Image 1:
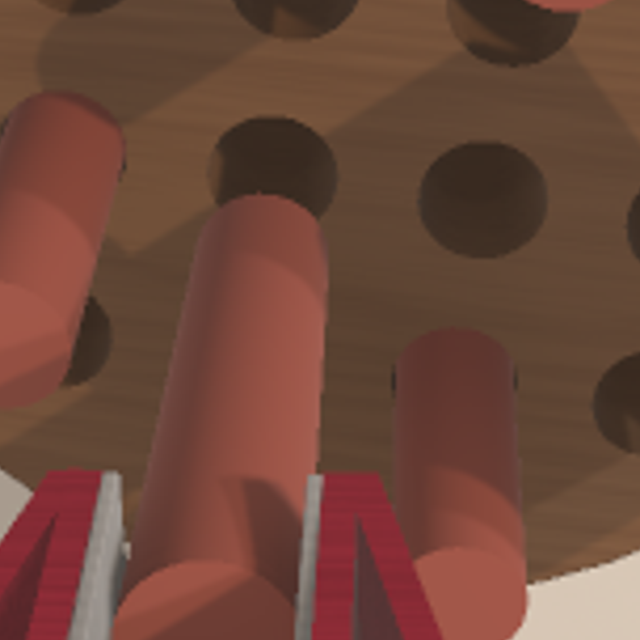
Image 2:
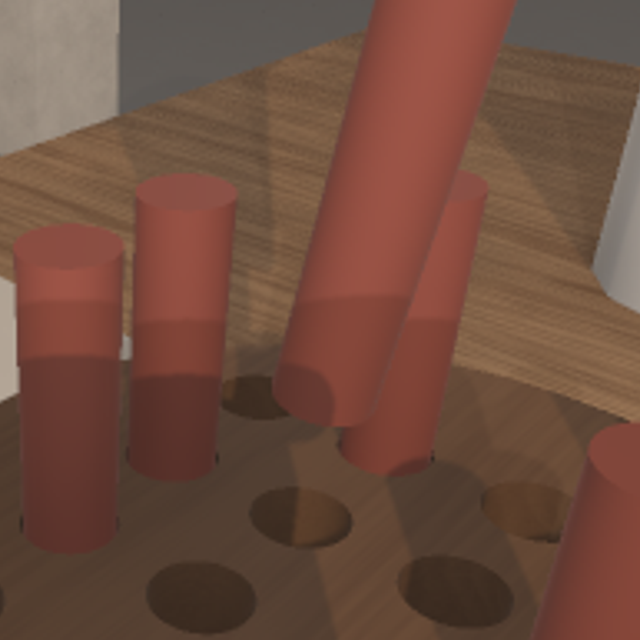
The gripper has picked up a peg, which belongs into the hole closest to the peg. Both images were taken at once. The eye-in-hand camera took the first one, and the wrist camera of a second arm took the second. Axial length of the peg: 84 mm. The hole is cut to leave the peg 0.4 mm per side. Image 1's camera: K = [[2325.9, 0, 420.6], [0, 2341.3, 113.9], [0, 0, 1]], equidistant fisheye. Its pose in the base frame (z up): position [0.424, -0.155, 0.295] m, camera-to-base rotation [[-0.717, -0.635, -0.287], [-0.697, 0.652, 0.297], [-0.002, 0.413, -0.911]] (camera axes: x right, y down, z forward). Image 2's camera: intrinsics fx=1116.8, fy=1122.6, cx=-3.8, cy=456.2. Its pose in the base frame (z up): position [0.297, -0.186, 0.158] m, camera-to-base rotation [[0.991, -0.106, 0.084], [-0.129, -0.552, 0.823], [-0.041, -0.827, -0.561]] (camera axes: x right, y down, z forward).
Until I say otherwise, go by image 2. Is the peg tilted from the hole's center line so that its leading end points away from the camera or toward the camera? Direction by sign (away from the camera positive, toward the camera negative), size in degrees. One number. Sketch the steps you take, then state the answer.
If it were straight, the peg would be seen about 60° from end-on
It's seen about 56° from end-on
Its rear end leans 60 - 56 = 4° toward the camera, so its leading end points away from the camera
=> 4
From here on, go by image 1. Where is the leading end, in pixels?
(262, 257)
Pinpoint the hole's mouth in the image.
(272, 175)
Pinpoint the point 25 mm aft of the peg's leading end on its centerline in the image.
(249, 346)
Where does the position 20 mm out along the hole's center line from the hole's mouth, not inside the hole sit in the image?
(261, 257)
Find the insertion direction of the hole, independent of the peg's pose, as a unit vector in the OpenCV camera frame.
[0.00, -0.41, 0.91]
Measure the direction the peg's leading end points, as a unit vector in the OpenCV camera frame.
[-0.02, -0.28, 0.96]
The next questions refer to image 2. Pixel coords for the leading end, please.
(322, 395)
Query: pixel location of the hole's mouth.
(300, 516)
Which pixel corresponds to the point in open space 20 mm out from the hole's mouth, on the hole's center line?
(316, 402)
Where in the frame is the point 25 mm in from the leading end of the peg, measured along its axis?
(372, 233)
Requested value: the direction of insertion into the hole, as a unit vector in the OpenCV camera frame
[0.04, 0.83, 0.56]
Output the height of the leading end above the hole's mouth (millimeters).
21.6
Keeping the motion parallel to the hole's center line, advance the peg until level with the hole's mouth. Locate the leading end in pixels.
(305, 519)
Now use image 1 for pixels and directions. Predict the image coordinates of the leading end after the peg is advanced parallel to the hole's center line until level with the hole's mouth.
(274, 169)
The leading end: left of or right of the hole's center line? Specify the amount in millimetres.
0.1 mm right
